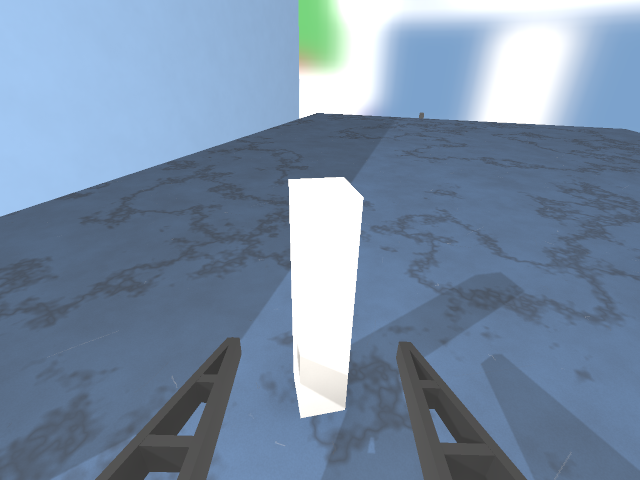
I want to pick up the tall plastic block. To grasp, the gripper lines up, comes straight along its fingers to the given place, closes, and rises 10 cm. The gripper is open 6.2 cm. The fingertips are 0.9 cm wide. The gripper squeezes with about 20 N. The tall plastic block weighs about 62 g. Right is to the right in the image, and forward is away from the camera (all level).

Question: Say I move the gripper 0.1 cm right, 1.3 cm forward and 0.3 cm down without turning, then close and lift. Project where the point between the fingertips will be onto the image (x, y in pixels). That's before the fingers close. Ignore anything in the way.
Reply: (321, 329)

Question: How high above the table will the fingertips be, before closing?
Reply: 5.5 cm

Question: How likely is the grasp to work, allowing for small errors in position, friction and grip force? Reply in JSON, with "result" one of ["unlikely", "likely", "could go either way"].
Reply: {"result": "could go either way"}

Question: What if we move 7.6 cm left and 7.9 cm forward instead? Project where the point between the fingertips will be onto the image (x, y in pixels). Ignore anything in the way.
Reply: (196, 248)

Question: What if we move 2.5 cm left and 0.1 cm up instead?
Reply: (255, 345)

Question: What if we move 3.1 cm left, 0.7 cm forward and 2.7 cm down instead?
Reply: (249, 379)

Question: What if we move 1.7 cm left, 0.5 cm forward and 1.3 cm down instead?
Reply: (279, 359)
